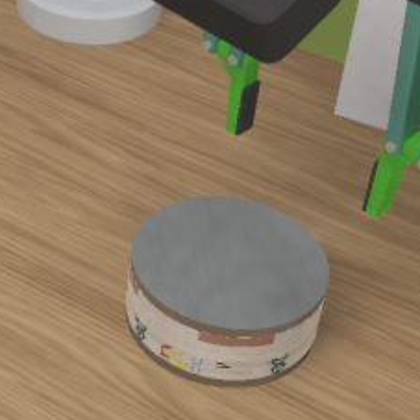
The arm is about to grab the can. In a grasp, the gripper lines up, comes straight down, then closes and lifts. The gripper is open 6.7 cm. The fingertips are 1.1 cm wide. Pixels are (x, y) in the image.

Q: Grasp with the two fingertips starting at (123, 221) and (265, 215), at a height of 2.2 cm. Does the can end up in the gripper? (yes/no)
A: no
